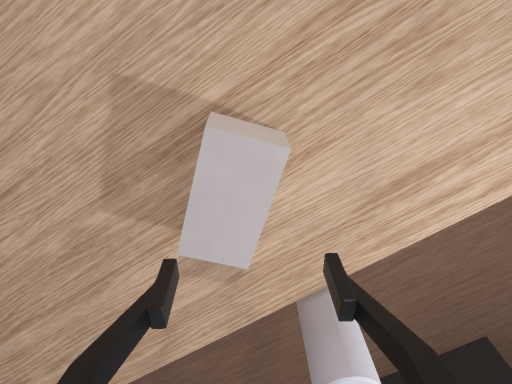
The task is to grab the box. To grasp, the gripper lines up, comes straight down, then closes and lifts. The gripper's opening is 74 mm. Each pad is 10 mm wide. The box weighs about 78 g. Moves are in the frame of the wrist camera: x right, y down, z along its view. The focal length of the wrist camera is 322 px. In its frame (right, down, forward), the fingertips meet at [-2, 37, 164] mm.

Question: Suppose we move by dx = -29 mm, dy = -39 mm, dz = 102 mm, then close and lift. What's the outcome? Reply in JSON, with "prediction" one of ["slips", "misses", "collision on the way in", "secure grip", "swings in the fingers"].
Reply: {"prediction": "collision on the way in"}
